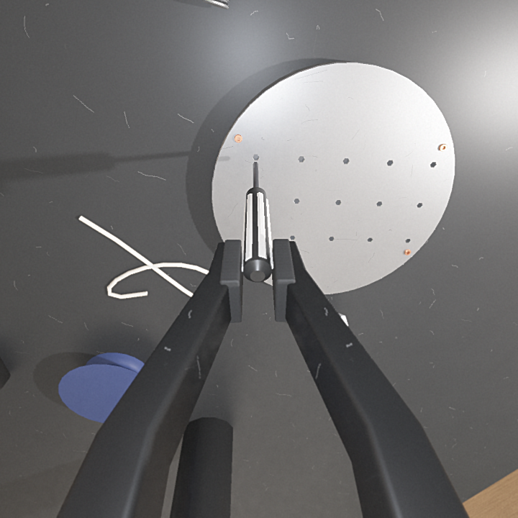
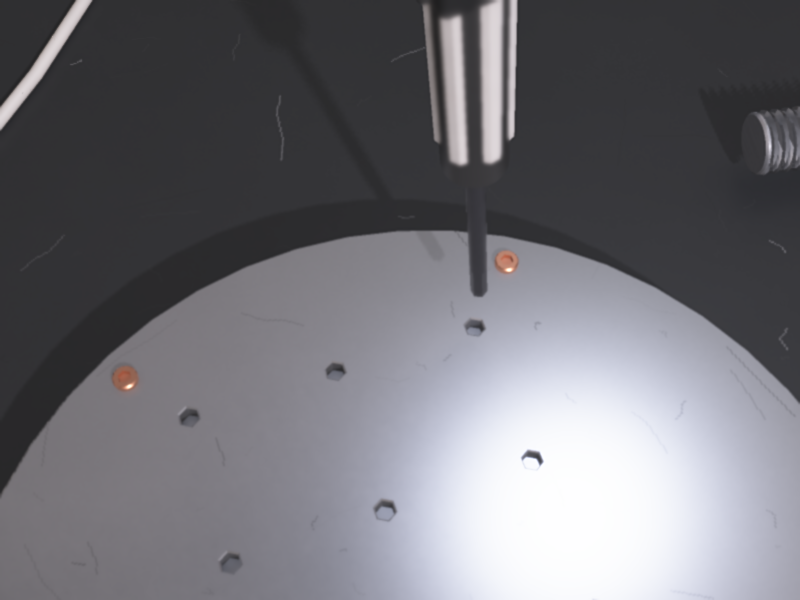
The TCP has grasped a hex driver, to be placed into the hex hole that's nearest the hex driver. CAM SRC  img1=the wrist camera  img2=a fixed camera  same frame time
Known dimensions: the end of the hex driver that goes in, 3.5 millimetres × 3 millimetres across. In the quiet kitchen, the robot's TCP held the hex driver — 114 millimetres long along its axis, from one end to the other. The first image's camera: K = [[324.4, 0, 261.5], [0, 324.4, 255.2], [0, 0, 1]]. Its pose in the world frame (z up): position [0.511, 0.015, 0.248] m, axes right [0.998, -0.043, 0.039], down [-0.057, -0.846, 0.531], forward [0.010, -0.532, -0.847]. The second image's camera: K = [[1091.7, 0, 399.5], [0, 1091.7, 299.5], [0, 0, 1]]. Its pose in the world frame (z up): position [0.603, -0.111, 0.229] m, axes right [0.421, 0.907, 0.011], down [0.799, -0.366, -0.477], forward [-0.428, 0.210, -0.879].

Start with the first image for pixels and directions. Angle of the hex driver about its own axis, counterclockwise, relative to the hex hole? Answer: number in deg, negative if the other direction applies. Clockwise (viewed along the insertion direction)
3
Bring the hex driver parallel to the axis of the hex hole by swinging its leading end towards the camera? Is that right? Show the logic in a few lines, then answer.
If it were straight, the hex driver would be seen about 16° from end-on
It's seen about 21° from end-on
Its tail end leans 21 - 16 = 5° away from the camera, so its leading end points towards the camera
Answer: No
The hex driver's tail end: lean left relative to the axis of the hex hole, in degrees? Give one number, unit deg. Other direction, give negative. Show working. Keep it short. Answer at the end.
Leading end at (255, 163)
50 mm back along its center line: (256, 198)
If it were straight, that would be at (257, 191)
The difference has a component of 2.1 px left
At about 1.86 px/mm, that's 2.1 / 1.86 = 1.1 mm
Its tail end leans asin(1.1 / 50) = 1° that way, so its leading end points right
Answer: 1
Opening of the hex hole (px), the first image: (255, 157)
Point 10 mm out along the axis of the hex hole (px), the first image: (256, 161)
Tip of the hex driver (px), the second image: (478, 290)
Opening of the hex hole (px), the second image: (474, 326)
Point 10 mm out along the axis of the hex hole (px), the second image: (478, 305)
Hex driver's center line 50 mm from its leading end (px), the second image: (474, 149)
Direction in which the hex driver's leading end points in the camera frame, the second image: [0.08, 0.46, 0.89]
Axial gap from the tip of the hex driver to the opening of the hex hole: 15.3 mm
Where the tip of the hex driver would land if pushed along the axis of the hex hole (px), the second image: (473, 324)
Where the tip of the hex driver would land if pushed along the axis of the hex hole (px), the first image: (255, 157)
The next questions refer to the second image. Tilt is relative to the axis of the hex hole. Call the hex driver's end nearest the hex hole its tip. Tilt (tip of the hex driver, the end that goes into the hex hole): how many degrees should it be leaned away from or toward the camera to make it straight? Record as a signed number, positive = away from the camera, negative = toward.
-2°
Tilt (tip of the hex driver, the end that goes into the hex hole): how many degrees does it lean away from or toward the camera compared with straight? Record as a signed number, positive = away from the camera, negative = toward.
2°
